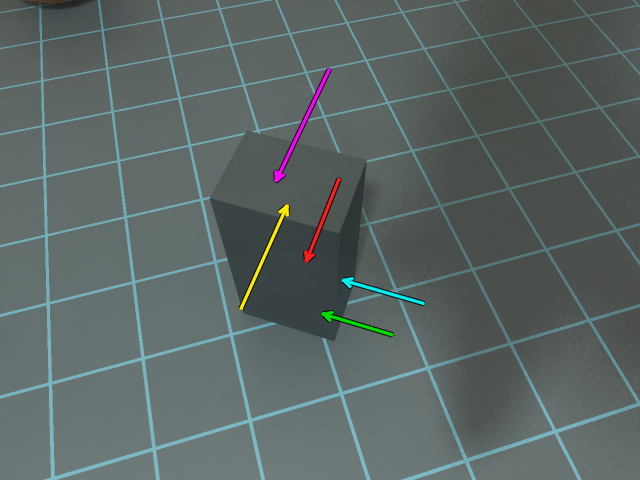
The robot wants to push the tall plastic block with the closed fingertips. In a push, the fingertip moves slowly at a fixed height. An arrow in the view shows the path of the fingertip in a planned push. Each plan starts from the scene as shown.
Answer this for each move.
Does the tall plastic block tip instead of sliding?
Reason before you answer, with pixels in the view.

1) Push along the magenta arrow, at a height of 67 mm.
Center of mass: (295, 248)
Path: (329, 69) to (276, 180)
The push is 67 mm up, and the edge of the base is 13 mm past the center of mass.
Tipping takes table friction over about 0.2, and most tables have more.
Answer: Yes

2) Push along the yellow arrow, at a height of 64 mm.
Center of mass: (295, 248)
Path: (240, 308) to (286, 206)
The push is 64 mm up, and the edge of the base is 13 mm past the center of mass.
Tipping takes table friction over about 0.2, and most tables have more.
Answer: Yes
